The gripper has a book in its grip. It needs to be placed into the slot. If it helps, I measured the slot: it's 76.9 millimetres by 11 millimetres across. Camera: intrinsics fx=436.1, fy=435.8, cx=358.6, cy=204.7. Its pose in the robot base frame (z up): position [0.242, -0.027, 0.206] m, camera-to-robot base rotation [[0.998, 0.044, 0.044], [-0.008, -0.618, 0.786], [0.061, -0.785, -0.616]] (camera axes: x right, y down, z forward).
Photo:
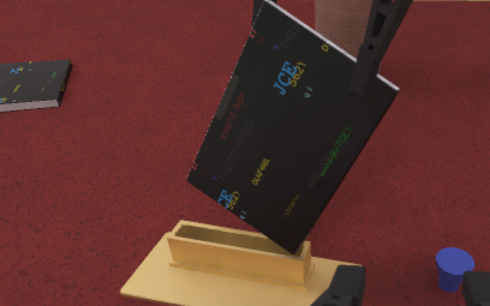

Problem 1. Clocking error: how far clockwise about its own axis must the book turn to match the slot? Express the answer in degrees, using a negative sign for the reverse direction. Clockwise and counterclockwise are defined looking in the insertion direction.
-10
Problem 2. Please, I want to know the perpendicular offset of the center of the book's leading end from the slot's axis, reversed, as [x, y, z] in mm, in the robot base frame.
[-3.5, -2.4, 0.0]
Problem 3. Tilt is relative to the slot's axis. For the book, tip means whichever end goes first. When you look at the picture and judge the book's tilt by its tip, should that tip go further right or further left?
The tip should go further right.
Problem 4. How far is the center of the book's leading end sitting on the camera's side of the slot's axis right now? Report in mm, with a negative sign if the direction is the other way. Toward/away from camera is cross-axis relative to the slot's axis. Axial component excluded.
-1.3
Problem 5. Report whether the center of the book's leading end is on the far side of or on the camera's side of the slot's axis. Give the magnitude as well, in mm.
Far side, 1.3 mm
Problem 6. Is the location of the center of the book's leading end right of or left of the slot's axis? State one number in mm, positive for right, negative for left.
4.0
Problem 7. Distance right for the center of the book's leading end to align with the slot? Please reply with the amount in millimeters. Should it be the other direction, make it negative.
-4.0
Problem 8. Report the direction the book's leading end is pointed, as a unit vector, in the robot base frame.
[-0.45, -0.11, -0.88]
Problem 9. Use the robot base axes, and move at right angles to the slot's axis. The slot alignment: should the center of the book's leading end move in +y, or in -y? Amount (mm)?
-y, 2.4 mm
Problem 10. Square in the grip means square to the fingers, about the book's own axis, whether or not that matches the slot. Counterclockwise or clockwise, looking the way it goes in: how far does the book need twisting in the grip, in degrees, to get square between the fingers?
clockwise, 15 degrees
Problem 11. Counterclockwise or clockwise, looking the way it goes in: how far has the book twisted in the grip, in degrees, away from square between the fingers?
counterclockwise, 15 degrees
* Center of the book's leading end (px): (243,215)
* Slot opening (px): (239,239)
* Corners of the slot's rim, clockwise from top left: (182,223), (304,244), (299,256), (173,235)
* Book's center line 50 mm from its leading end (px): (280,145)
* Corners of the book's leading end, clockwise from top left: (186,181), (194,176), (298,249), (293,255)
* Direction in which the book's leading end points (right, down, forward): [-0.51, 0.75, 0.43]
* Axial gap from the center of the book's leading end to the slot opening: 16.8 mm
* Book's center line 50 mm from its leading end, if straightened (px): (232,139)
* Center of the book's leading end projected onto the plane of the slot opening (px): (246,237)
